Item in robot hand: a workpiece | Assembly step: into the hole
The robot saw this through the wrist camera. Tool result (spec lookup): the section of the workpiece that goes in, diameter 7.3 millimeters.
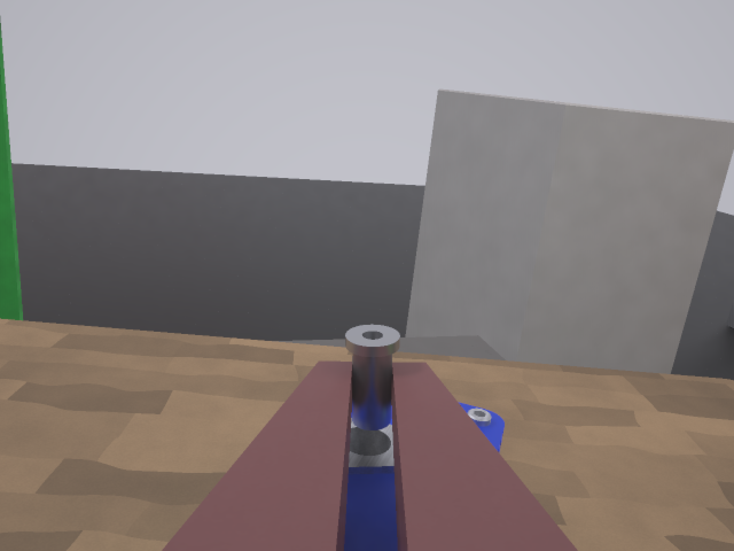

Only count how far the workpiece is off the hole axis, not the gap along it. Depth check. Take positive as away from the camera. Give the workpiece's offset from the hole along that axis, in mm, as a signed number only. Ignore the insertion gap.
+1
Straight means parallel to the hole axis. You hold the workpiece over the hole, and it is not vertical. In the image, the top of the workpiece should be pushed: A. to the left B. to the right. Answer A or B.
B
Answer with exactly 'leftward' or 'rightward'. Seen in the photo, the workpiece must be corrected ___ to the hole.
leftward
